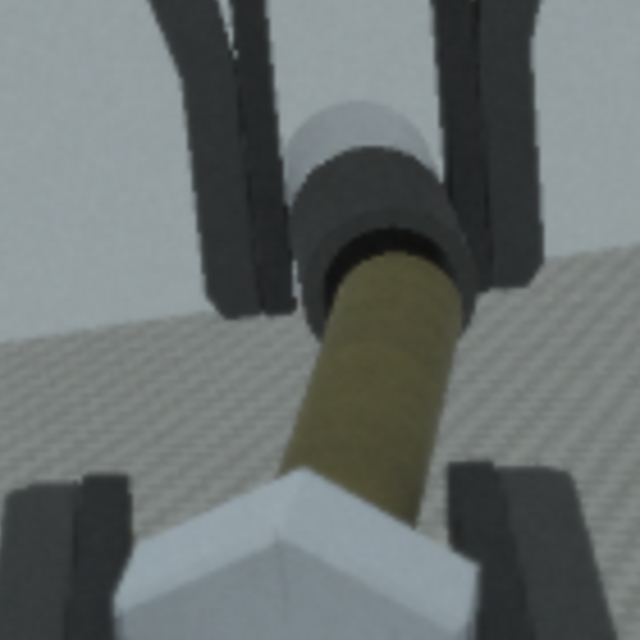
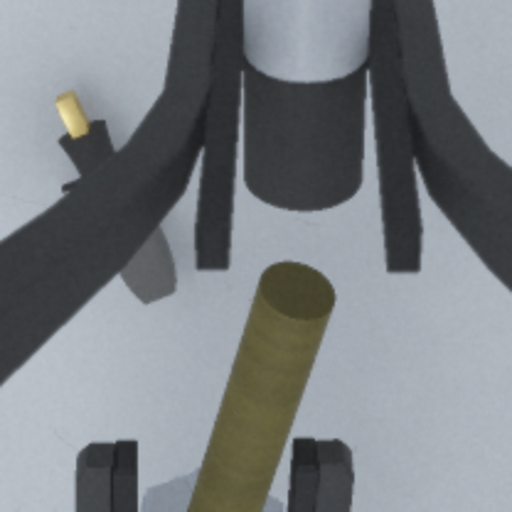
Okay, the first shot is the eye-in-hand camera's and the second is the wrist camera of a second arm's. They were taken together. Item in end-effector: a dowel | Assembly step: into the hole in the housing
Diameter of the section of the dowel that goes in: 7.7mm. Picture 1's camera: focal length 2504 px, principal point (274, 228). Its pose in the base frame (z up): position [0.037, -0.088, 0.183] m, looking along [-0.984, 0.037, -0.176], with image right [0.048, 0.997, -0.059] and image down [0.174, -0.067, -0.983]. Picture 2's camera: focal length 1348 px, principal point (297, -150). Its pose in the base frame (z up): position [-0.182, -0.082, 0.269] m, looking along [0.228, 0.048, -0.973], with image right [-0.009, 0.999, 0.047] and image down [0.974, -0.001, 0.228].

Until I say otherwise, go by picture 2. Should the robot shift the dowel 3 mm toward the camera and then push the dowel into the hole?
Not yet. That move goes the wrong way. Swing the dowel's back end 13° right and 4° toward the camera, pivoting on its tip. Shift the dowel 3 mm away from the camera. Then slide it straight in.

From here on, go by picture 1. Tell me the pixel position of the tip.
(399, 312)

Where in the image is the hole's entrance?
(390, 291)

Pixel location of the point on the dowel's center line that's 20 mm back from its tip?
(354, 473)

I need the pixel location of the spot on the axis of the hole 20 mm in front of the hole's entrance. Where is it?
(424, 411)

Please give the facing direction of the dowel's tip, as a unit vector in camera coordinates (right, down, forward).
[0.16, -0.40, 0.90]

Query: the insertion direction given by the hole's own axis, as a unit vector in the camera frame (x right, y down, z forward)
[-0.06, -0.32, 0.95]

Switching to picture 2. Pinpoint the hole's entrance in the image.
(303, 174)

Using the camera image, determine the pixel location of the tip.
(297, 290)

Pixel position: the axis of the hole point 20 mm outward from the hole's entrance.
(299, 337)

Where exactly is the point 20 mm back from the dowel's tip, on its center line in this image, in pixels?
(250, 430)

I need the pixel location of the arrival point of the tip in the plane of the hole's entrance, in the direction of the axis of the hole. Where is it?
(299, 193)

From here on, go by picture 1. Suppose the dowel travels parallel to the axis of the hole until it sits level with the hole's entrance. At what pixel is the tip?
(380, 250)

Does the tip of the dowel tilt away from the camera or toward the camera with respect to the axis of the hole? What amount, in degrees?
1° toward

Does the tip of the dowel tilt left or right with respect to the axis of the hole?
right

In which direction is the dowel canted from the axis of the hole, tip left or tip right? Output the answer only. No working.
right
